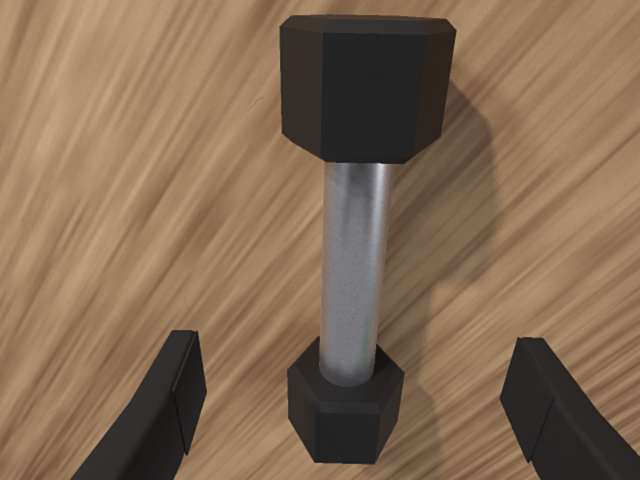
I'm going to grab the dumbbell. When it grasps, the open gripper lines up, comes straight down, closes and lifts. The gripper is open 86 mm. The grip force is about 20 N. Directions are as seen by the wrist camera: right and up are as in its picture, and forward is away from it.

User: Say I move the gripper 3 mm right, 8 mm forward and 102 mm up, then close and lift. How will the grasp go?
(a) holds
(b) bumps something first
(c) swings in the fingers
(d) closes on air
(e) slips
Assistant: c

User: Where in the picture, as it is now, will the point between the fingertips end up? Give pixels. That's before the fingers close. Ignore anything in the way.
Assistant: [363, 20]

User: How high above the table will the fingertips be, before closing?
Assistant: 19 mm

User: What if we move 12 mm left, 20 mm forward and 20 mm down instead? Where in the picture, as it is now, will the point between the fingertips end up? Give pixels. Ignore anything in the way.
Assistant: [312, 410]
